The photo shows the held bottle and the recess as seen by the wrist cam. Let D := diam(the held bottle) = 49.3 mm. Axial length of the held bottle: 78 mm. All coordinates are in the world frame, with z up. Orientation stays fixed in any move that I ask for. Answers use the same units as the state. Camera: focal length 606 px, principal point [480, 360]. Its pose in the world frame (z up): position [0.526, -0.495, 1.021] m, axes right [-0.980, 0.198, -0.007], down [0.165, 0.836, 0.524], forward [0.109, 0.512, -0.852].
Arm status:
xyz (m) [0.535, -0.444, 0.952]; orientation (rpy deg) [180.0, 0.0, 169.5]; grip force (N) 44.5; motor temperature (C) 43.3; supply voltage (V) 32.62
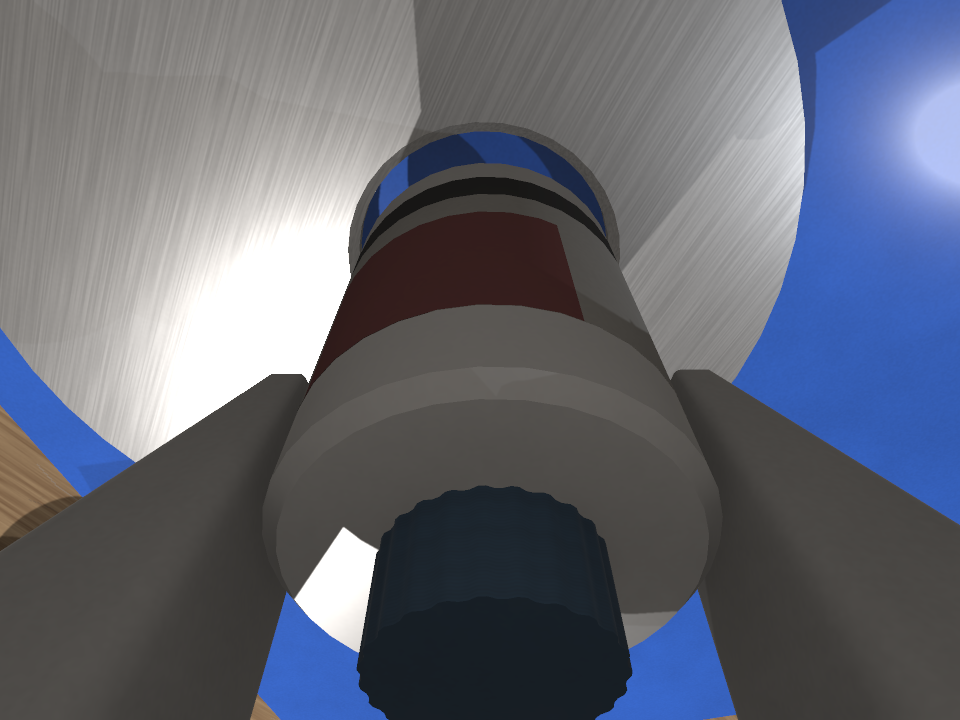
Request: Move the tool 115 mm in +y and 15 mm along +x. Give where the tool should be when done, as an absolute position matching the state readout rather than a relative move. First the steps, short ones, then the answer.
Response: Now at [0.535, -0.444, 0.952]
Move by [0.015, 0.115, 0.000]
x: 0.535 + 0.015 = 0.550
y: -0.444 + 0.115 = -0.329
z: 0.952 + 0.000 = 0.952
Final answer: [0.550, -0.329, 0.952]
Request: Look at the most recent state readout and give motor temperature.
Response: 43.3 C
